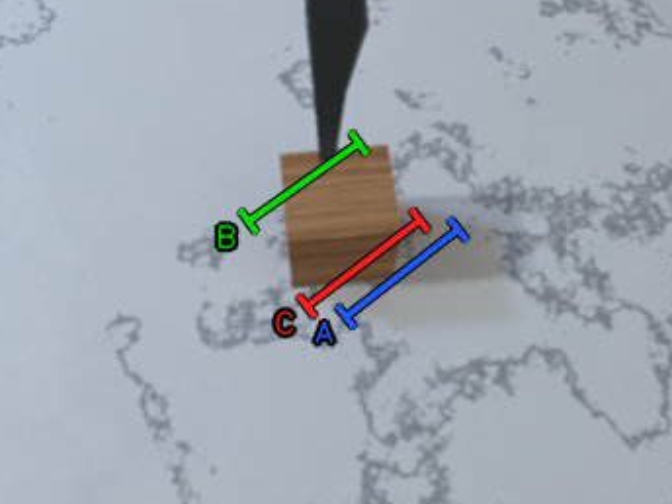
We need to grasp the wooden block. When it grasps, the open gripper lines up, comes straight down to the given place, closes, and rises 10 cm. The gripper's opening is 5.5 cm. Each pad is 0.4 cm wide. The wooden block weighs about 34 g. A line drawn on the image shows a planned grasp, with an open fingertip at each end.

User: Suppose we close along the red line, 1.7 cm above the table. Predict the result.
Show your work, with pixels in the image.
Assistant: Open fingertips: (306, 306) and (419, 220)
Way in: clear.
The fingers overlap it by 2.3 cm from their tips.
They meet a corner or a slope.
That's too steep for friction to hold.
Answer: It slips out as the fingers close.
